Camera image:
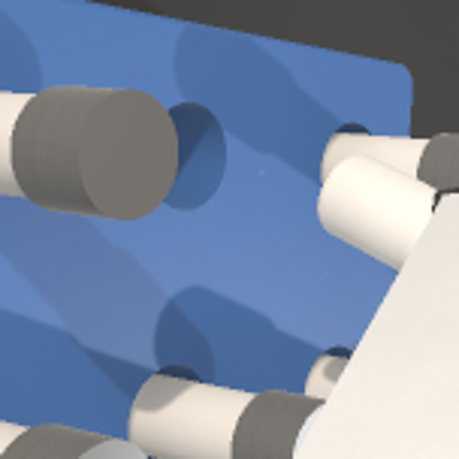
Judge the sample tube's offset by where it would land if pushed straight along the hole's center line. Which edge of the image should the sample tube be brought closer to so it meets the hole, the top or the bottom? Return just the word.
top
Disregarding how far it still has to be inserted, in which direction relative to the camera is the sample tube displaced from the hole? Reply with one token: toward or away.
away
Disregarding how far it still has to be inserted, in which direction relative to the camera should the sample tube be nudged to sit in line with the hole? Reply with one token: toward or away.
toward
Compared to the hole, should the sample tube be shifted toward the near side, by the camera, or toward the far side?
Toward the near side, 1.8 mm.
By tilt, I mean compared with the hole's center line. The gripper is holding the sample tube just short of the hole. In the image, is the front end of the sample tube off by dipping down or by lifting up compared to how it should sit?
up
